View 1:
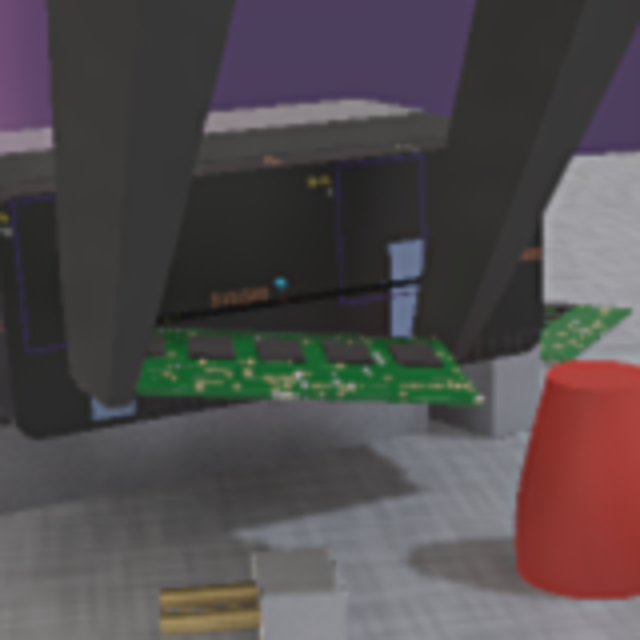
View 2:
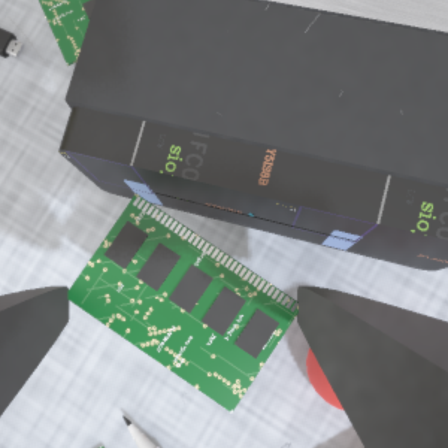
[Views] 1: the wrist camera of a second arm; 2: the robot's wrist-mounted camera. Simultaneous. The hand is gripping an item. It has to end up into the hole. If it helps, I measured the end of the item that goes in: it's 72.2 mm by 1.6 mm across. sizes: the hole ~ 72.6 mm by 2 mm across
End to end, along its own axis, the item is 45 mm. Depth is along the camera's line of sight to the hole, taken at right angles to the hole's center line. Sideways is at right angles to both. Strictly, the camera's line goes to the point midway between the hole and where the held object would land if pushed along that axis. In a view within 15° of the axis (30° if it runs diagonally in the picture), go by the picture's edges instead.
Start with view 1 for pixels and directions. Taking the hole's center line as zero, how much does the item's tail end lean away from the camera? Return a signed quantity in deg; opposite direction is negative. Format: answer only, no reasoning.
-16
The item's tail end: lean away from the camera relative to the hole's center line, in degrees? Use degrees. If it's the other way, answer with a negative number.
-16
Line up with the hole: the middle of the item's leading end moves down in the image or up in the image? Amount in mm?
8 mm up
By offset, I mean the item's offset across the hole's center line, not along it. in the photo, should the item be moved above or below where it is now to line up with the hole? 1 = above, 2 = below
1
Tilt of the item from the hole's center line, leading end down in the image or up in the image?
up
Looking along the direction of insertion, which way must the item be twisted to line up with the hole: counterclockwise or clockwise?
counterclockwise
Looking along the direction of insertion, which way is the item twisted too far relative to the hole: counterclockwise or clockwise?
clockwise
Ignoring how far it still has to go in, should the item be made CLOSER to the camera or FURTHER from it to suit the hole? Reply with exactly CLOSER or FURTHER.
FURTHER
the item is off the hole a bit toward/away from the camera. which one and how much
toward, 5 mm
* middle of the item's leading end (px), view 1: (272, 335)
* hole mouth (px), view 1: (282, 301)
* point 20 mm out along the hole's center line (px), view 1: (321, 319)
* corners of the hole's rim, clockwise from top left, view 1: (133, 319), (419, 276), (419, 284), (134, 328)
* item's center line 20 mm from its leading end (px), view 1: (280, 359)
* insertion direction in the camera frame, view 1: [-0.42, -0.28, 0.86]
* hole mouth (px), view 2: (251, 216)
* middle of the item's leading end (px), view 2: (218, 248)
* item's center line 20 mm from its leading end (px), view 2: (187, 294)
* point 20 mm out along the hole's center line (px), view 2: (237, 270)
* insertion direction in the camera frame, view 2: [0.26, -0.96, 0.10]
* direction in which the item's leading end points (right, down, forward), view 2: [0.56, -0.83, 0.05]
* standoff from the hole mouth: 14 mm
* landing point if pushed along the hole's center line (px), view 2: (228, 212)
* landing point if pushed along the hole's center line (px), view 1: (247, 321)
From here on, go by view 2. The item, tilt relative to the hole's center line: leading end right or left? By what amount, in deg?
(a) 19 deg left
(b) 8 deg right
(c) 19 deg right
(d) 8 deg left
c
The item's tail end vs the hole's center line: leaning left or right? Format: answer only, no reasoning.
left
